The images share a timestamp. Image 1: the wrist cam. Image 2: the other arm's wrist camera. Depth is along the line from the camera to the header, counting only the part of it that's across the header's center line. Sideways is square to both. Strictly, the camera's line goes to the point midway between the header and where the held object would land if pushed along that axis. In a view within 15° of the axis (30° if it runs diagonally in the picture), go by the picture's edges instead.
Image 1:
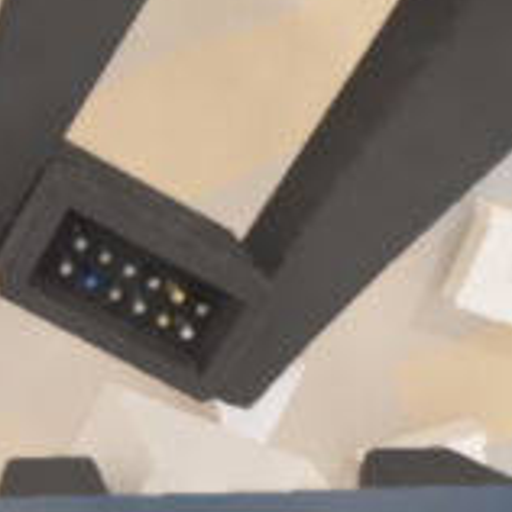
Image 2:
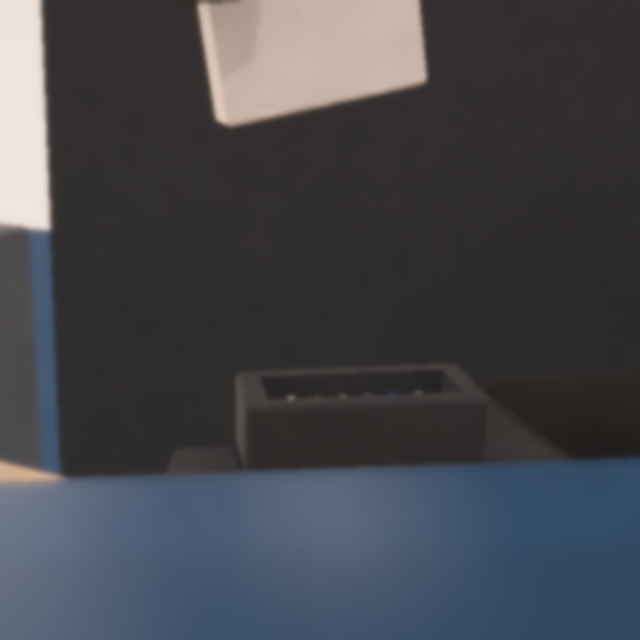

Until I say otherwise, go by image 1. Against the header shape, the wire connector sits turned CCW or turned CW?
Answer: CCW

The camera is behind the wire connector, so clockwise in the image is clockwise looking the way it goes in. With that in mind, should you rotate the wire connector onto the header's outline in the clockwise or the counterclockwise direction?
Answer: Rotate it in the clockwise direction.

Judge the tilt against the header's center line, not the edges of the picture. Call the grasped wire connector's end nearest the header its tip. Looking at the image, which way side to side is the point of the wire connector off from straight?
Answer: Left

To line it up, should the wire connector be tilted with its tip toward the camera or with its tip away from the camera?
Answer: Tilt it 8° with its tip away from the camera.

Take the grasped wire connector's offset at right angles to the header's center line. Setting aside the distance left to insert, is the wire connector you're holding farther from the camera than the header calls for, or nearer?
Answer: Farther
